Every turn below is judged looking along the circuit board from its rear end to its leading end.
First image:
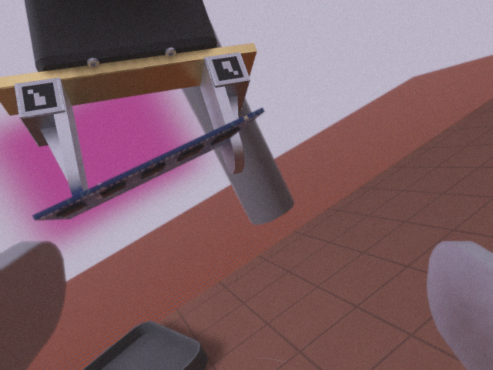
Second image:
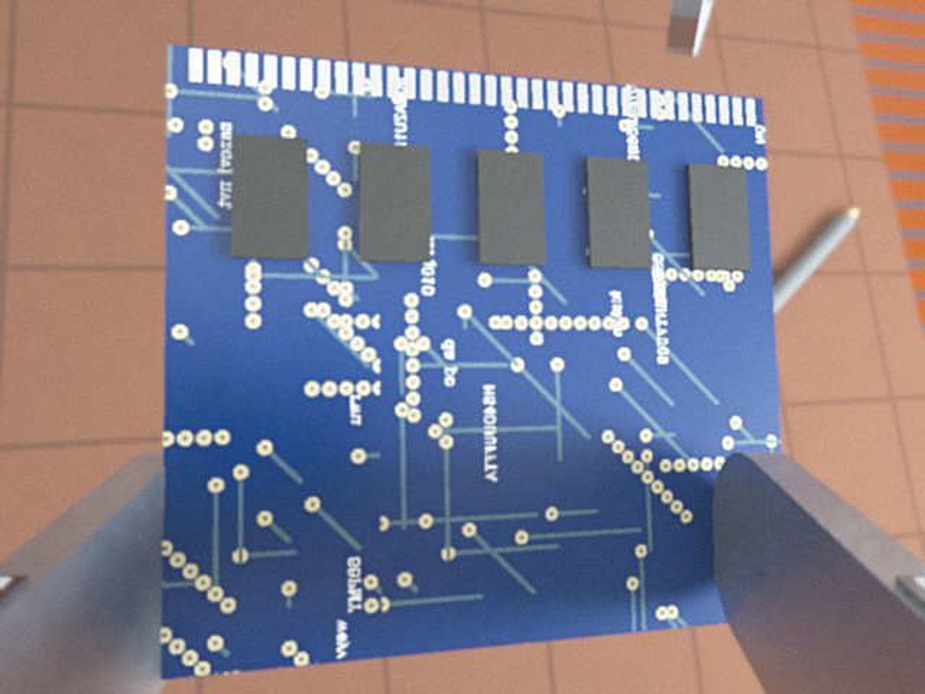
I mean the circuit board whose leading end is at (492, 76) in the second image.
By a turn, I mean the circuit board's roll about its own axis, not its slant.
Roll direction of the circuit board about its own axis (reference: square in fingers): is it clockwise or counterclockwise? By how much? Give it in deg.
14° clockwise
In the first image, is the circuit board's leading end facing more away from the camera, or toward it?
toward
